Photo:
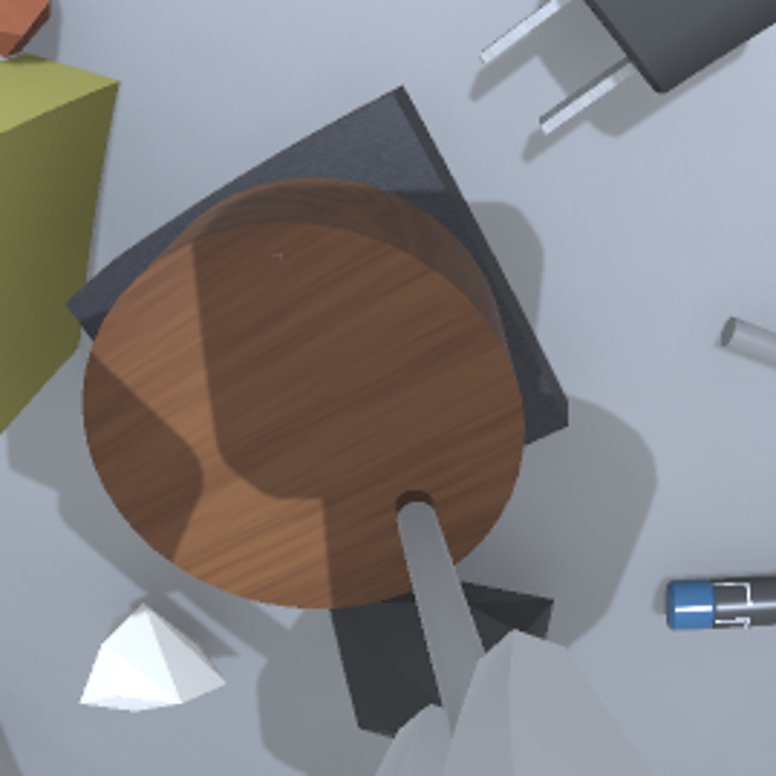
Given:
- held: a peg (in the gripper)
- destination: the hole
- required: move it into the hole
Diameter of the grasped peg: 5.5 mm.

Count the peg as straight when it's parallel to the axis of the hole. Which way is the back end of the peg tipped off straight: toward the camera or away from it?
The back end is tipped toward the camera.

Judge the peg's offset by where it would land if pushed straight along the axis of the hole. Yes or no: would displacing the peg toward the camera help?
Yes

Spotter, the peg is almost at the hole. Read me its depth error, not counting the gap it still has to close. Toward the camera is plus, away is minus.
-0.9 mm

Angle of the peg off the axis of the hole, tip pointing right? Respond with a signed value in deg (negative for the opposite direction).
-7
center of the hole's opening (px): (414, 505)
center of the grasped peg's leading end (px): (416, 519)
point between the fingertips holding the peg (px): (473, 686)
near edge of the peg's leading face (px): (415, 501)
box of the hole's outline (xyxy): [394, 489, 434, 521]
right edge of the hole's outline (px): (434, 505)
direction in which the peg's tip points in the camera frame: [-0.22, -0.36, 0.91]
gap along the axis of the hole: 2.0 mm
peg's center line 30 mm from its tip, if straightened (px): (421, 688)
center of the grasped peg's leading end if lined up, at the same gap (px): (414, 514)
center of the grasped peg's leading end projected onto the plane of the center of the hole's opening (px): (416, 510)
